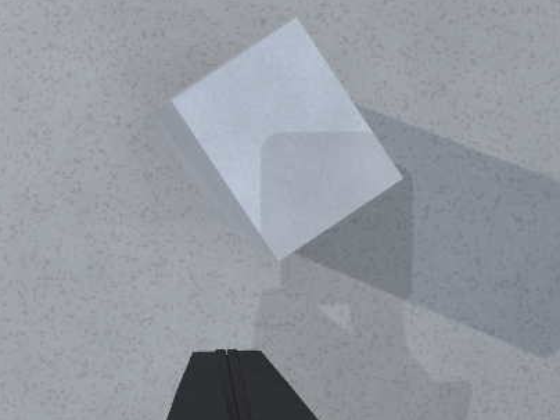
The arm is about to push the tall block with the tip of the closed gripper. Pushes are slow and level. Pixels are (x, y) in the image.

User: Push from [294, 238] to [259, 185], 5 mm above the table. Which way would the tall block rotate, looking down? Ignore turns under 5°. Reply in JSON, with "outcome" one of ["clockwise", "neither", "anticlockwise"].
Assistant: {"outcome": "neither"}
